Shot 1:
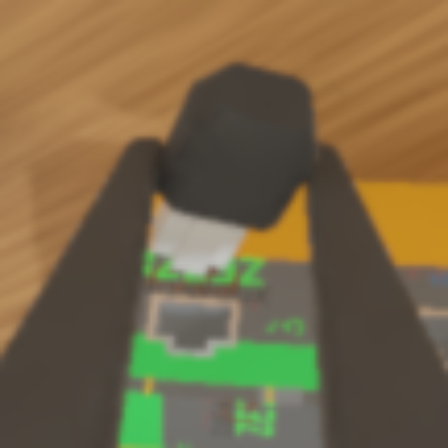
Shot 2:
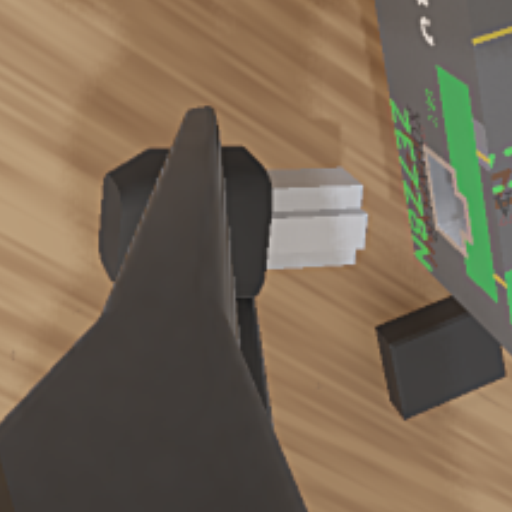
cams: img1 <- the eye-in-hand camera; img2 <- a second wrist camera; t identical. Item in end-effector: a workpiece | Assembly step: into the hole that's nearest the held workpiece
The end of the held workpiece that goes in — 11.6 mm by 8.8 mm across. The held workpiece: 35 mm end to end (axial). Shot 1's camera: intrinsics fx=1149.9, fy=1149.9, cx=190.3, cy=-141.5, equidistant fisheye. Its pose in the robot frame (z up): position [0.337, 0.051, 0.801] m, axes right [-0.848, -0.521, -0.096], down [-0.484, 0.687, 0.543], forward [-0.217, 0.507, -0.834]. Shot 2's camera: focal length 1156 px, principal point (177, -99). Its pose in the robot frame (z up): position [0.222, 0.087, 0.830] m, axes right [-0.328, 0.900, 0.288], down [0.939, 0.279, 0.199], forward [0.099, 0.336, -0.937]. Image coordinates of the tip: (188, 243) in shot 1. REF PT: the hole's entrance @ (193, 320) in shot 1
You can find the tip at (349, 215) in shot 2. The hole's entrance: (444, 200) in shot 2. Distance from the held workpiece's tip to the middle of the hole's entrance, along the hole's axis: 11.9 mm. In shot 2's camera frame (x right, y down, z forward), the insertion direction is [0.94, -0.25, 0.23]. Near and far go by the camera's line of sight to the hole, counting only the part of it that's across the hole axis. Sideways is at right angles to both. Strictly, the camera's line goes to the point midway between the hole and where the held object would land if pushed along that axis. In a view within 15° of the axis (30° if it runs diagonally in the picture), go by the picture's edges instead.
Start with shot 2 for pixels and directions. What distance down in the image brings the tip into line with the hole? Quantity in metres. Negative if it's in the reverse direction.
0.002
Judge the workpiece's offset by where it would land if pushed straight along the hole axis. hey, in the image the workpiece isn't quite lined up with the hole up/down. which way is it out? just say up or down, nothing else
up
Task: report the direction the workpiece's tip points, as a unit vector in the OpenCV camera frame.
[0.95, 0.04, 0.31]
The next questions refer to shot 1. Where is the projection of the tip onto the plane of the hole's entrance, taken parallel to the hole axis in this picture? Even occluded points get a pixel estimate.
(188, 288)
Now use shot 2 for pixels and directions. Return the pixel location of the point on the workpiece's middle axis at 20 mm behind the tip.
(217, 221)
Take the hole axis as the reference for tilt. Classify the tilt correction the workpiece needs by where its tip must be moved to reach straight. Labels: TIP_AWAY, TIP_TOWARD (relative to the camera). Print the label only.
TIP_TOWARD
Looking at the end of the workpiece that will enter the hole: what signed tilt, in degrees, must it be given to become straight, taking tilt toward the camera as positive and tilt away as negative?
10.1°
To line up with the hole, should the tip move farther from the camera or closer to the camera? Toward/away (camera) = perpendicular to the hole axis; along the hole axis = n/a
closer
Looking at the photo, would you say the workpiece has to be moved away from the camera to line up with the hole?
No
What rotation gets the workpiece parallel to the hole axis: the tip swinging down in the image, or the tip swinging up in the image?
up
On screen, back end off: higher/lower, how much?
Higher, 14.3°
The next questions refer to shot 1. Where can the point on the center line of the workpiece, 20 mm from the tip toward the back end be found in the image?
(231, 165)
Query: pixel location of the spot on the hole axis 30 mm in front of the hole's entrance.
(193, 200)
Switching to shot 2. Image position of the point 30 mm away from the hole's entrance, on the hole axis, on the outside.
(245, 271)
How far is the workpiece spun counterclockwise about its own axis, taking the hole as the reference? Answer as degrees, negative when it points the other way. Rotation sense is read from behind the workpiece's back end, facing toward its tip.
2.5
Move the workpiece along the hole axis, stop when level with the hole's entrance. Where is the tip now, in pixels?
(424, 188)
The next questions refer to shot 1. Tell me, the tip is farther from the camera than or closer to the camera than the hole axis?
farther
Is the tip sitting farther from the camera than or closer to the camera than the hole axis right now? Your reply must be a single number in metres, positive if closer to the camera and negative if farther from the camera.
-0.006
